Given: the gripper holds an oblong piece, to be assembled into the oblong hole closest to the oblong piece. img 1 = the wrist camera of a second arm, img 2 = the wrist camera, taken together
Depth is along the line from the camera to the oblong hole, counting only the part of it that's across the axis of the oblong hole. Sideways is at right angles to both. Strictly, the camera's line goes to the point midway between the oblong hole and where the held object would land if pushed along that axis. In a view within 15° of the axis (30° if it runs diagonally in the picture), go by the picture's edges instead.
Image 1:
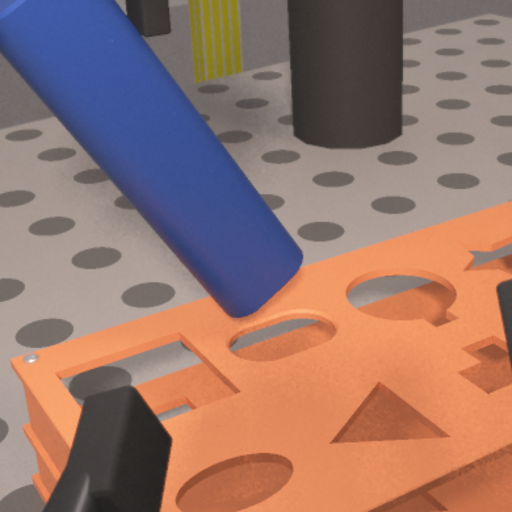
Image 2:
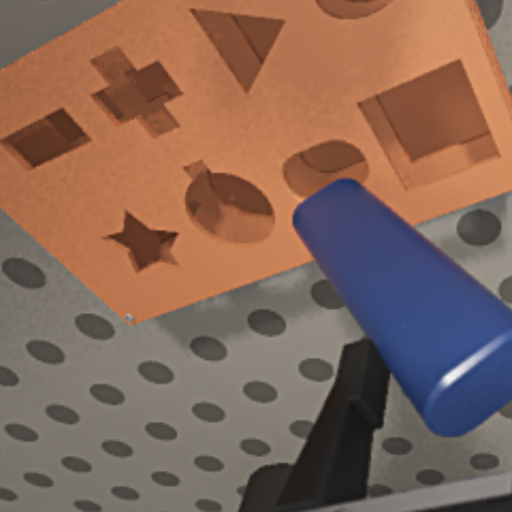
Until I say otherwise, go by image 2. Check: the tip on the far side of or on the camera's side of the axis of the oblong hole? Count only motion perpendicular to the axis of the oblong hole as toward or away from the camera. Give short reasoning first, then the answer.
Image 2: tip at (329, 208), oblong hole at (325, 173)
Image 1: tip at (264, 282), oblong hole at (282, 334)
Let g be the gap along the axis, d the offset away from image 2's camera, and s the offset to the right in image 2
s ≈ 7.2 mm
In image 2 it looks 12.6 mm out along the axis: 0.53 g + 0.85 d - 0.02 s = 12.6
In image 1 it looks 17.7 mm out along the axis: 0.86 g + 0.48 d + 0.17 s = 17.7
Solving: g = 16.5 mm, d = 4.7 mm
So: far side
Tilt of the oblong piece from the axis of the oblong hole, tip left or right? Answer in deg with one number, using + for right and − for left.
-21
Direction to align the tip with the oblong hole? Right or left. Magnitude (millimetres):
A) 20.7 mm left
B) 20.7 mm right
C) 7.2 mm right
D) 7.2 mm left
D
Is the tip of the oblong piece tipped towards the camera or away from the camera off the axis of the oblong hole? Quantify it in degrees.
away, 23°
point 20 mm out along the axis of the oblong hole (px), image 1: (280, 282)
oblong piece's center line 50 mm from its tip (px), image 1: (184, 182)
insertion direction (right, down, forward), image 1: [0.03, 0.91, 0.42]
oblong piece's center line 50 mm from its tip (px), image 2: (371, 254)
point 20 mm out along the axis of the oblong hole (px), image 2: (314, 197)
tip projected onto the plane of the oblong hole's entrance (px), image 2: (337, 188)
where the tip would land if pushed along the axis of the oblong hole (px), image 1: (267, 324)
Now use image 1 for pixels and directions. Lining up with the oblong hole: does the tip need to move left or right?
right
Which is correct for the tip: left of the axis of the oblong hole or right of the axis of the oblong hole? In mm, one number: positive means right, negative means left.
-5.1
